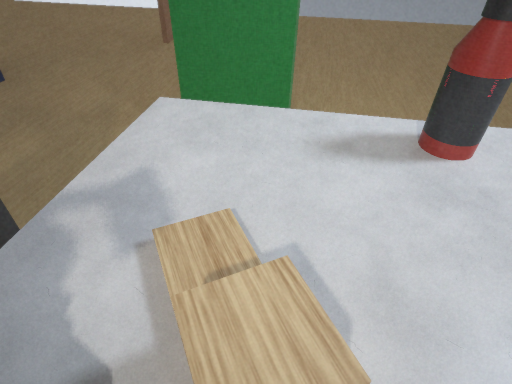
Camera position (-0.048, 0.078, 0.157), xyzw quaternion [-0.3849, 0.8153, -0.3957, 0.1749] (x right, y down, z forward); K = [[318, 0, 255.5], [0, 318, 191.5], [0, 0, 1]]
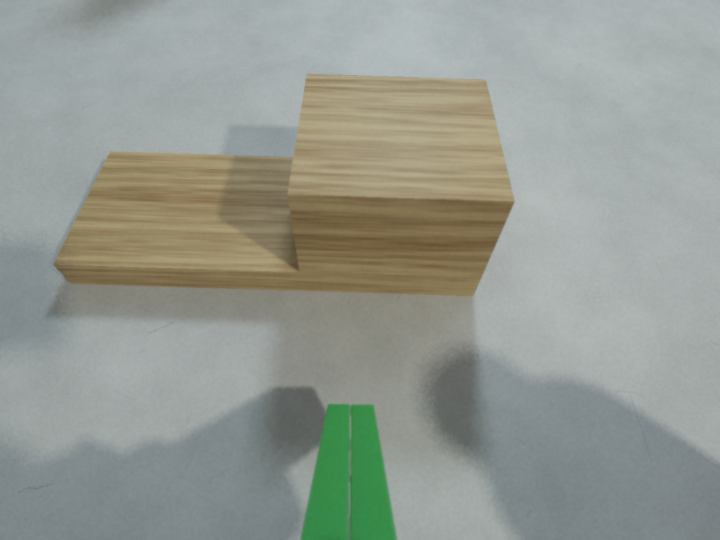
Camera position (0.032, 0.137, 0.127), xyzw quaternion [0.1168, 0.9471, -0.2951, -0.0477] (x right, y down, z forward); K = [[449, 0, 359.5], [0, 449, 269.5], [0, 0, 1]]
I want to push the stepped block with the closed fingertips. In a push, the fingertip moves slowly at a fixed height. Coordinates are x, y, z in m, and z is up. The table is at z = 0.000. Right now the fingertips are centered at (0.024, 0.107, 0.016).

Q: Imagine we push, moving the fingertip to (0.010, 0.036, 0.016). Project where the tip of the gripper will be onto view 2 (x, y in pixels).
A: (339, 206)

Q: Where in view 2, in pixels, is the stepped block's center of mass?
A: (341, 195)

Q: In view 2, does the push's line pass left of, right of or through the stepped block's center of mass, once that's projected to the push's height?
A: Through it

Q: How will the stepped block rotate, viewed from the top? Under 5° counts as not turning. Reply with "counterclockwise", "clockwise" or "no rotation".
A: no rotation
